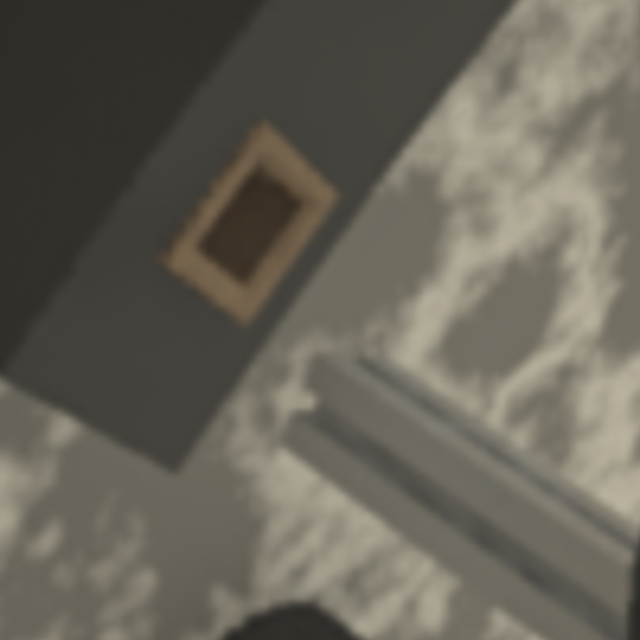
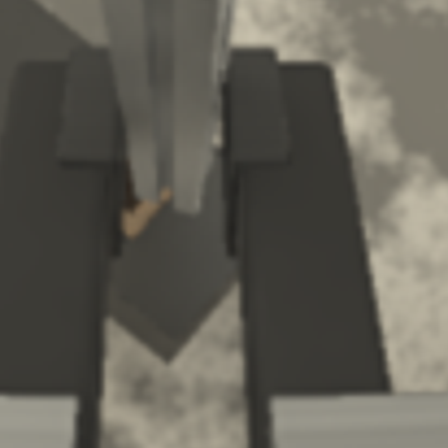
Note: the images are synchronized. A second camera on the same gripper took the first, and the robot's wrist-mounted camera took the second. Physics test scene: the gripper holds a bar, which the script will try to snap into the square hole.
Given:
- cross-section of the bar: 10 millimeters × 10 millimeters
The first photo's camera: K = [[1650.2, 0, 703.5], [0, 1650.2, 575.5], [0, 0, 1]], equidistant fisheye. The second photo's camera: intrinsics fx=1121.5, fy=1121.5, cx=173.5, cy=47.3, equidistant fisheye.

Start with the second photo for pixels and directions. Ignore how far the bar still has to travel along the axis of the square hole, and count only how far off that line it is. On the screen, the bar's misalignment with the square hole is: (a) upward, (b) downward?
(b) downward
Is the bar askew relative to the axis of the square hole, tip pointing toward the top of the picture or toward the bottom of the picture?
up
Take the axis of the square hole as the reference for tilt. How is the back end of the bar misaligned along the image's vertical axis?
Tilted down
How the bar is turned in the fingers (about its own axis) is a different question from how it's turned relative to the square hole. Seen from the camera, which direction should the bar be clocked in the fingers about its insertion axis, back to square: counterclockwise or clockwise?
counterclockwise
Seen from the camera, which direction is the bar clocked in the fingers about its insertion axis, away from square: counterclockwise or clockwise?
clockwise
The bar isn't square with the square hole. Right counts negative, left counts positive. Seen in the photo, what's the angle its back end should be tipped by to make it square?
-2°
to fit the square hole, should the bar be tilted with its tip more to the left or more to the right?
left
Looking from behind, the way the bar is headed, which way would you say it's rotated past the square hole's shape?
Counterclockwise.
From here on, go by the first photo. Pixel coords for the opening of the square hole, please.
[256, 229]
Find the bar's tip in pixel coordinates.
[331, 399]
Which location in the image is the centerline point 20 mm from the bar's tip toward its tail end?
[474, 500]
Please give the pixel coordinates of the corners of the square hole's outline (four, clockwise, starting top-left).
[263, 163], [311, 207], [251, 292], [199, 252]
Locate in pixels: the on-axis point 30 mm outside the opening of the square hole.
[466, 362]
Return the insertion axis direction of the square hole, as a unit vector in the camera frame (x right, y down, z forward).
[-0.79, -0.52, 0.32]
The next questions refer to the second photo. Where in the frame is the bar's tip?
[174, 178]
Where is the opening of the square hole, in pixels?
[127, 172]
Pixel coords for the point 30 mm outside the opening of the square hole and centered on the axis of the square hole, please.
[126, 123]
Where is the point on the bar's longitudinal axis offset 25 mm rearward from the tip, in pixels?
[175, 144]
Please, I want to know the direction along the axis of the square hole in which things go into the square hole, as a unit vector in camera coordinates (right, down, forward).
[-0.03, 0.36, 0.93]
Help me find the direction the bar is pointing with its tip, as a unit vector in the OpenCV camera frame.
[0.00, 0.30, 0.95]
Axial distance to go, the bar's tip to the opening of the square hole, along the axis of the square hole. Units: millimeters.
20 mm
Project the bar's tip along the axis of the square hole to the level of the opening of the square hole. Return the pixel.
[171, 205]
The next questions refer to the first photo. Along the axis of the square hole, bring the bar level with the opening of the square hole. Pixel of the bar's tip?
[202, 310]
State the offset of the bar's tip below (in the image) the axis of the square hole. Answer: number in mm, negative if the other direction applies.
+10
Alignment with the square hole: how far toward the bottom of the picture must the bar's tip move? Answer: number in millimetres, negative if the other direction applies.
-10
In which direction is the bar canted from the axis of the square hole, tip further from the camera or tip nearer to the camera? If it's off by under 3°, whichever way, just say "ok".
further
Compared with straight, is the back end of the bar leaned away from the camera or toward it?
Toward the camera
